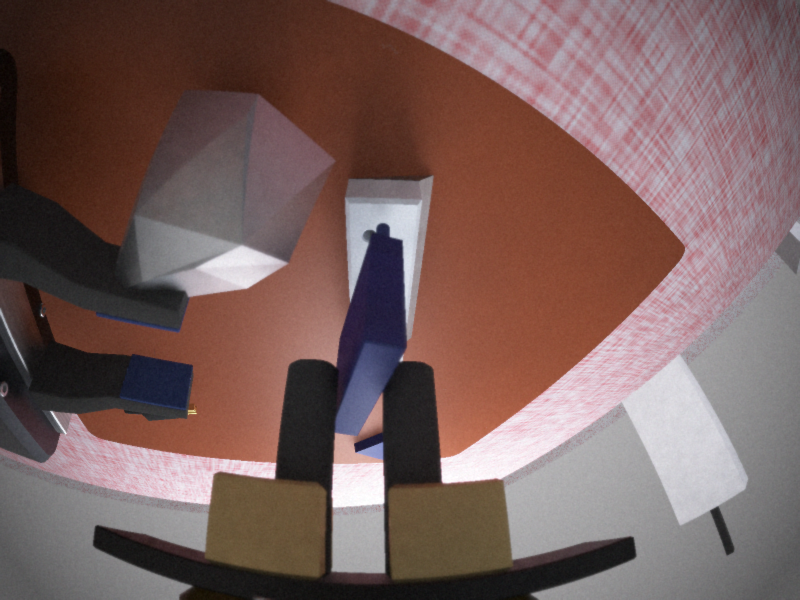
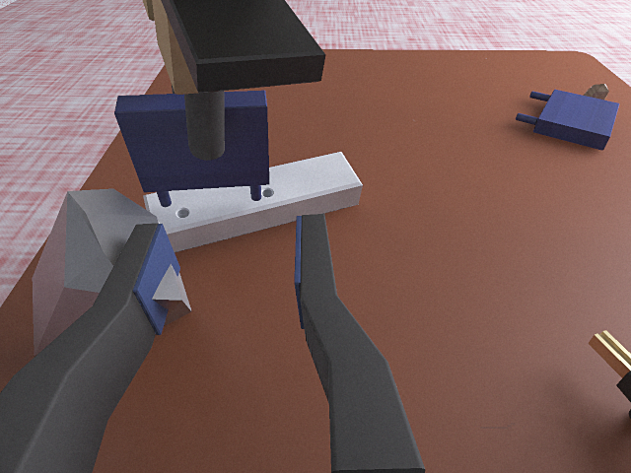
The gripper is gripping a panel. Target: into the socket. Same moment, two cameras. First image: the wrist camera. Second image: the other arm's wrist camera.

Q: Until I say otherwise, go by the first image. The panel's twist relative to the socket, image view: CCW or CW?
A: CW

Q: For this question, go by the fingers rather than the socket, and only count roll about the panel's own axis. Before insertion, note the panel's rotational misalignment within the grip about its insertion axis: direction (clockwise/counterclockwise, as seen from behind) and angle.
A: Clockwise, 14.1°

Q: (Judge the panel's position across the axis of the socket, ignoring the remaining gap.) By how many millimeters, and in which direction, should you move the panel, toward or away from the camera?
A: 6 mm away from the camera
